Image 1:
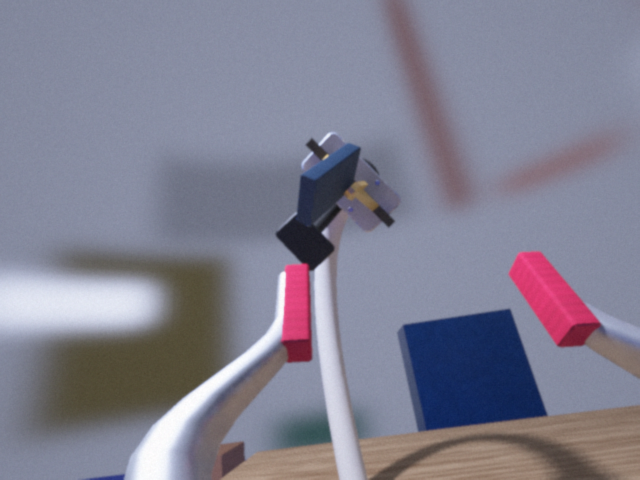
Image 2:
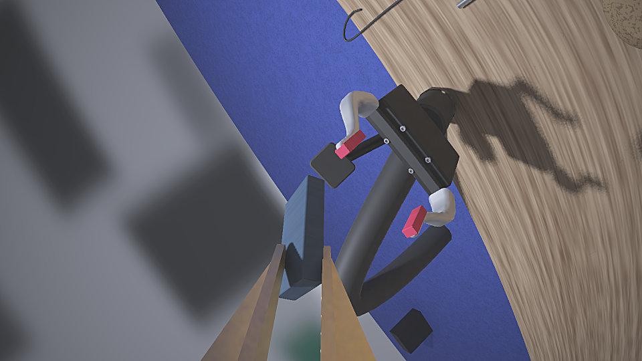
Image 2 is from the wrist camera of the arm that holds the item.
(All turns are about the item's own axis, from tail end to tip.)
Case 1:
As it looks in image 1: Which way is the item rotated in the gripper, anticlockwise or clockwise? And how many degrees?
26° anticlockwise
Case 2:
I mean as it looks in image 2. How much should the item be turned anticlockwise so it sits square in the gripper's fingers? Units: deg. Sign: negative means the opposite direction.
26
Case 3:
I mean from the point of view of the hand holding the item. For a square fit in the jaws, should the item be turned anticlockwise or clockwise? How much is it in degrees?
26° anticlockwise
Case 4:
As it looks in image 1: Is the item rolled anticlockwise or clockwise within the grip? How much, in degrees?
26° anticlockwise
